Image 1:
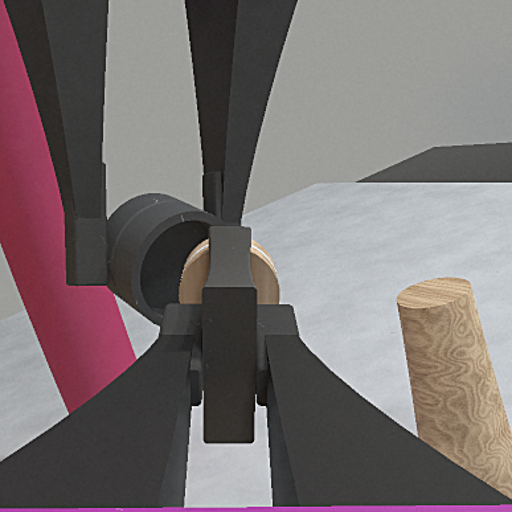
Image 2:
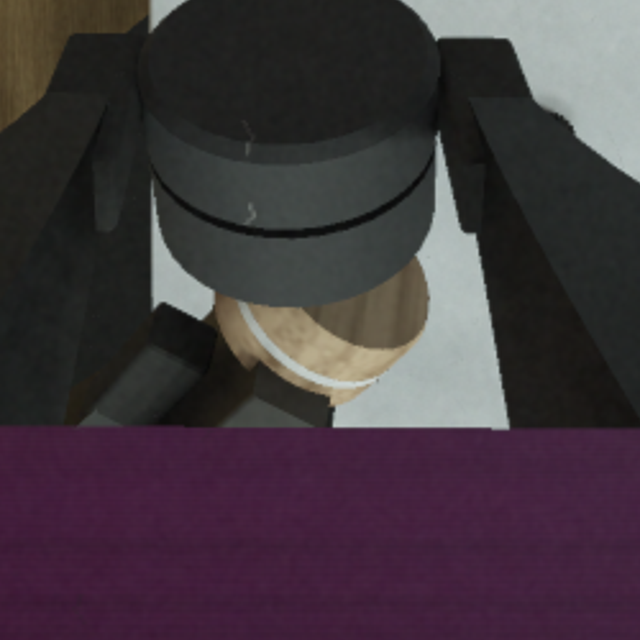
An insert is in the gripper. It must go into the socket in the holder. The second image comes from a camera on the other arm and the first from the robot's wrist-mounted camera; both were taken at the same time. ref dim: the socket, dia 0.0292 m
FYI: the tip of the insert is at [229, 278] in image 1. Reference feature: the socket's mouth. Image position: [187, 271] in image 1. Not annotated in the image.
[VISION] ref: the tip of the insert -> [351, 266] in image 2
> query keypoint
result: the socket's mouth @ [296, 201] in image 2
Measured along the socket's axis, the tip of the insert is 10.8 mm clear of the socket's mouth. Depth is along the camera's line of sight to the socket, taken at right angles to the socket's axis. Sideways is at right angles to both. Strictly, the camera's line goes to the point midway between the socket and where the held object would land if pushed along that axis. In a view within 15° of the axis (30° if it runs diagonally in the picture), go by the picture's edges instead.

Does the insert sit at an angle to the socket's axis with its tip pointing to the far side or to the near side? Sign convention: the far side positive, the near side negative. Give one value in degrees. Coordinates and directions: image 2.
-4
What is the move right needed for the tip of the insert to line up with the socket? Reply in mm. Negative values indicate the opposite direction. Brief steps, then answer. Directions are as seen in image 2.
Tip at [351, 266], socket at [296, 201]
Gap along the axis ≈ 10.8 mm
Pushed straight in, it lands at [350, 206]
Its miss has a component of 53.9 px right
Scale that way ≈ 8.1 px/mm
Offset = 53.9 / 8.1 = 6.7 mm
Final answer: -6.7
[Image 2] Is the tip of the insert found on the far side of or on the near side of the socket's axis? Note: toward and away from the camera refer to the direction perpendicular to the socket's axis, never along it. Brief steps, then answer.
Image 2: tip at [351, 266], socket at [296, 201]
Image 1: tip at [229, 278], socket at [187, 271]
Let g be the gap along the axis, d the offset away from image 2's camera, and s the offset to the right in image 2
s ≈ 6.7 mm
In image 2 it looks 8.7 mm out along the axis: 0.7 g - 0.71 d + 0.02 s = 8.7
In image 1 it looks 10.6 mm out along the axis: 0.58 g + 0.37 d + 0.73 s = 10.6
Solving: g = 10.8 mm, d = -1.4 mm
Final answer: near side
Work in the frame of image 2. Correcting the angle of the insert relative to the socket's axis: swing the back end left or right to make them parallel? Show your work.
Tip at [351, 266]
30 mm back along its center line: [237, 380]
If it were straight, that would be at [354, 408]
The difference has a component of 115.0 px left
At about 7.06 px/mm, that's 115.0 / 7.06 = 16.3 mm
Its back end leans asin(16.3 / 30) = 33° that way, so its tip points right
Final answer: right
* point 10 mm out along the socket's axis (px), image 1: [206, 283]
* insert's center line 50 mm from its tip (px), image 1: [229, 358]
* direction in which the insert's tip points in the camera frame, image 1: [-0.04, -0.38, 0.92]
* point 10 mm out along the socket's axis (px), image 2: [299, 255]
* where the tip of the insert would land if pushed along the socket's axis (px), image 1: [208, 267]
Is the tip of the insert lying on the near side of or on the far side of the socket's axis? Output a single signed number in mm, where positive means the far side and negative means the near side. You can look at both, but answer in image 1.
5.4
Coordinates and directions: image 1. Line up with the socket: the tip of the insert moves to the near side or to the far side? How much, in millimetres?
near side, 5.4 mm
